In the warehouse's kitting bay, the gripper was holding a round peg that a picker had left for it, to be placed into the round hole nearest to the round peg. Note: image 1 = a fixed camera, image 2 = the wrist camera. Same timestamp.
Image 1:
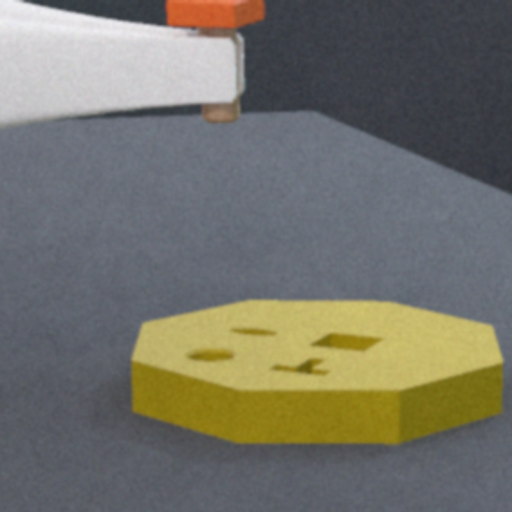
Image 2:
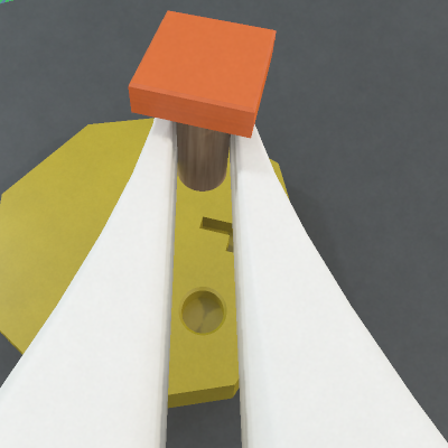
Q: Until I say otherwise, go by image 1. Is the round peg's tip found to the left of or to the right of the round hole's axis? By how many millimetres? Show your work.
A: Bottom at x=221, y=120, round hole at x=210, y=354
Gap along the axis ≈ 67.7 mm
Pushed straight in, it lands at x=223, y=355
Its miss has a component of 12.5 px right
Scale that way ≈ 3.5 px/mm
Offset = 12.5 / 3.5 = 3.6 mm
Answer: 3.6 mm right

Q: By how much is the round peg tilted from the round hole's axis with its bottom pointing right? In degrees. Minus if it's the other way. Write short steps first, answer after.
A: Bottom at x=221, y=120
30 mm back along its center line: x=216, y=12
If it were straight, that would be at x=220, y=11
The difference has a component of 3.9 px left
At about 3.66 px/mm, that's 3.9 / 3.66 = 1.1 mm
Its top leans asin(1.1 / 30) = 2° that way, so its bottom points right
Answer: 2
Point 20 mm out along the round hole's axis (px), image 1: x=210, y=286
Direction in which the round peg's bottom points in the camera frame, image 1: [0.00, 0.95, 0.31]
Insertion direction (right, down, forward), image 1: [-0.03, 0.96, 0.29]
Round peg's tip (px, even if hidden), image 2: x=202, y=173
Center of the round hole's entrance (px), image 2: x=202, y=310
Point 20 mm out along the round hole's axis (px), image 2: x=202, y=283
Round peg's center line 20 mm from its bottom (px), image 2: x=204, y=111
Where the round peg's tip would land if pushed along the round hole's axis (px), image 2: x=202, y=298
